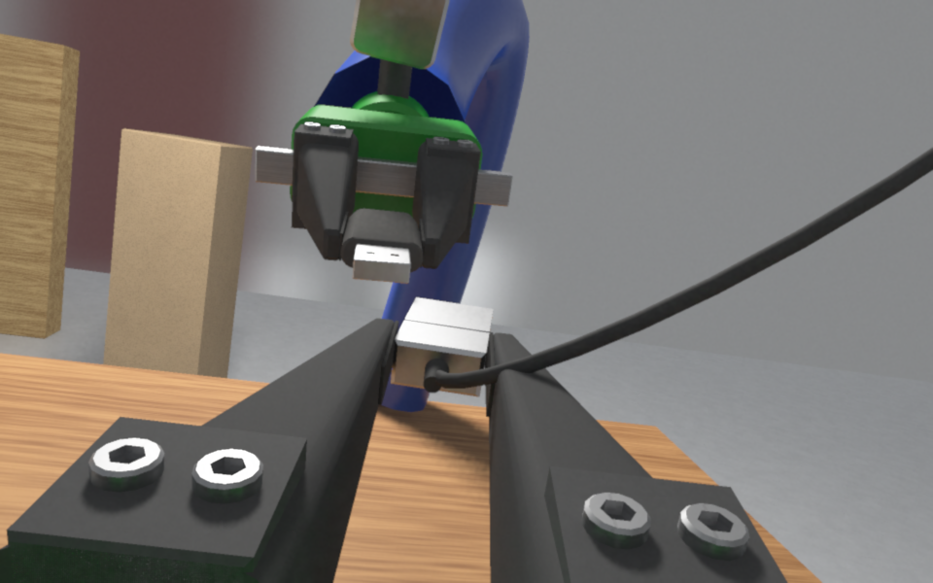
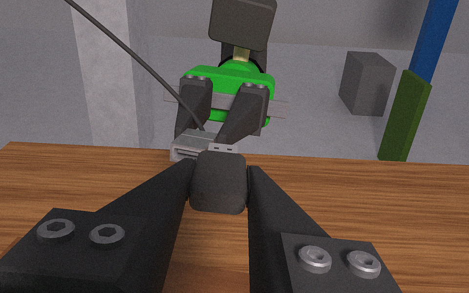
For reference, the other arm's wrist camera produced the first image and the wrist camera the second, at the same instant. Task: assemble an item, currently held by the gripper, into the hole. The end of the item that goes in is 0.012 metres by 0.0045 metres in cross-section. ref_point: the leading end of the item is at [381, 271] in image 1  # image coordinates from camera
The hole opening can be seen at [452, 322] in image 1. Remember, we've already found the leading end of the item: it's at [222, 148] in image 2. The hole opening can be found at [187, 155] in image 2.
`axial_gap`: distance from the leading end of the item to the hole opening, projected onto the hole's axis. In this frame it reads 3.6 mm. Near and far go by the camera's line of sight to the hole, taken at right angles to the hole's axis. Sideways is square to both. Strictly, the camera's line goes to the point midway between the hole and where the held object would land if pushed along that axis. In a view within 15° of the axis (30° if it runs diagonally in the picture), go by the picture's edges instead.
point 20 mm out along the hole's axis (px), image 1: [461, 293]
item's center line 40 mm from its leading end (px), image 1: [383, 226]
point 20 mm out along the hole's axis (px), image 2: [170, 173]
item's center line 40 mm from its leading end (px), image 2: [218, 196]
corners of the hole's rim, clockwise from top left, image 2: [174, 147], [201, 152], [200, 163], [173, 157]
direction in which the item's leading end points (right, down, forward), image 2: [0.01, -0.36, 0.93]
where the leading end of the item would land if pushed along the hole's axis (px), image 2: [224, 145]
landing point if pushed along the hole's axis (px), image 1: [377, 276]

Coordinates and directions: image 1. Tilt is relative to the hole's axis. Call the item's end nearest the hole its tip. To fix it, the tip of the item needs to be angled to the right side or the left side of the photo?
It needs to be angled to the left side.

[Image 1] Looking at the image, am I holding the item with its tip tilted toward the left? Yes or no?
No

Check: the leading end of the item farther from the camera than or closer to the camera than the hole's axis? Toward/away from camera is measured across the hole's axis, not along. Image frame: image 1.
closer

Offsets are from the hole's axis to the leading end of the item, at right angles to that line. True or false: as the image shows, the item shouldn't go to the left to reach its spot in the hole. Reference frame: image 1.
True

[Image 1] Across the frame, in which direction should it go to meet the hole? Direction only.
right

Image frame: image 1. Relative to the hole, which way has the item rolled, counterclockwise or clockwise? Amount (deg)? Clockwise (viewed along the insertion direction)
0°

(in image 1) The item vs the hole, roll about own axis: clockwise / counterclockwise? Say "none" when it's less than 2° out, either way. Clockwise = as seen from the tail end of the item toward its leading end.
none
